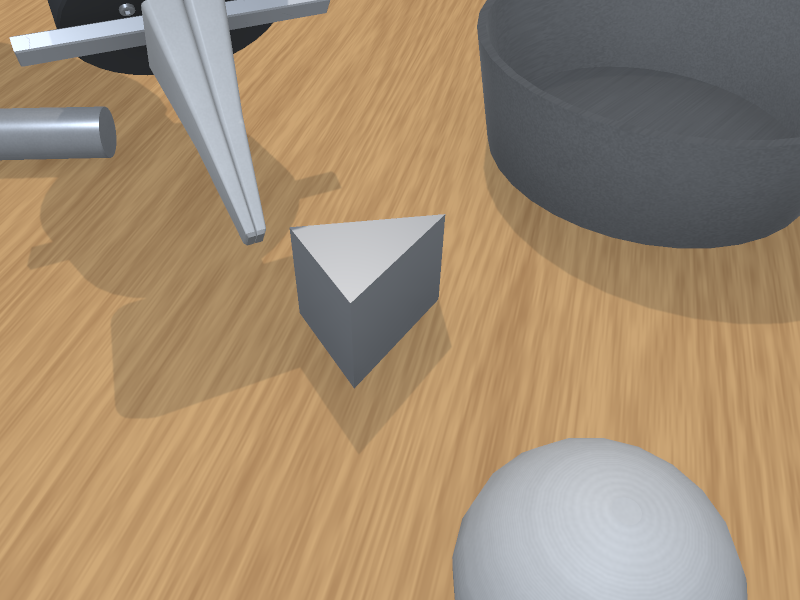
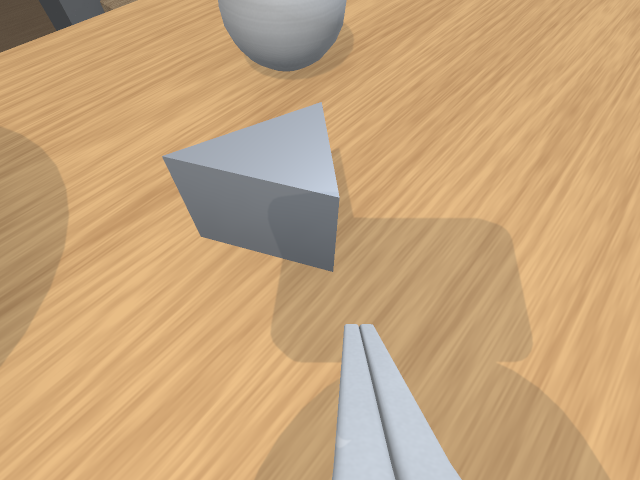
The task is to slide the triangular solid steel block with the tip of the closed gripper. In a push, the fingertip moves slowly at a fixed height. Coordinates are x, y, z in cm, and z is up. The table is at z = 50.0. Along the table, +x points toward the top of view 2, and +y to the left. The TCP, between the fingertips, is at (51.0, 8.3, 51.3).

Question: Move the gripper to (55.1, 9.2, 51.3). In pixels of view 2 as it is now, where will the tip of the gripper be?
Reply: (320, 212)

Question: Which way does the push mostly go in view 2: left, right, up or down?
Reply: up

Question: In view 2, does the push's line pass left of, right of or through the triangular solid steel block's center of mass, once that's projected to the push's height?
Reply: Right of it

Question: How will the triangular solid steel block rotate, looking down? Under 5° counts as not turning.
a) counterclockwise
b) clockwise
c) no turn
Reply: a

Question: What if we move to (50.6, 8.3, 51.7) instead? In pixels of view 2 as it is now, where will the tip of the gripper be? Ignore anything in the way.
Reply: (360, 354)
